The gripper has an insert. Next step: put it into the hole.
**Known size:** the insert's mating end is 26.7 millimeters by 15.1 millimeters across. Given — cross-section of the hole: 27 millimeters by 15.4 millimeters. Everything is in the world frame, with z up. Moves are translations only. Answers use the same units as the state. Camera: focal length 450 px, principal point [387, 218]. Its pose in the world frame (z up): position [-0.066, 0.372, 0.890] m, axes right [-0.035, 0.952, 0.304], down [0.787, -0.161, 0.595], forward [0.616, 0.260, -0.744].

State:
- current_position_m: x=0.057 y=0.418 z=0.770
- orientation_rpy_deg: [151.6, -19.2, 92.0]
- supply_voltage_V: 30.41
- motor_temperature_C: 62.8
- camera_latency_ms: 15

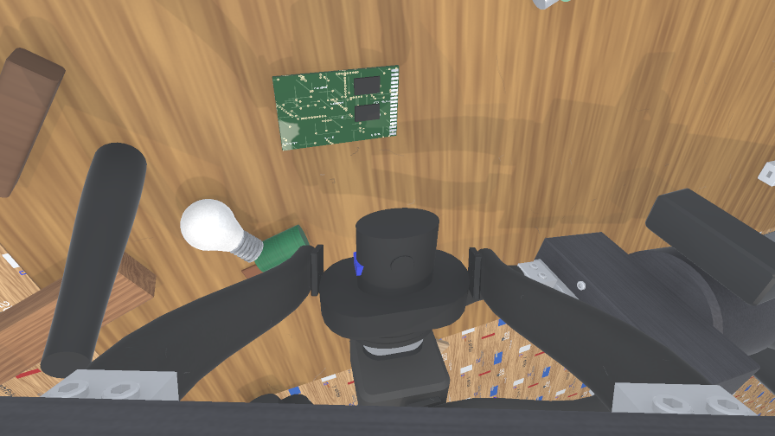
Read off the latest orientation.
[151.6, -19.2, 92.0]
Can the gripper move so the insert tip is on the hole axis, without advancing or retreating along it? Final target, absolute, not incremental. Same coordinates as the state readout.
x=0.057 y=0.418 z=0.770
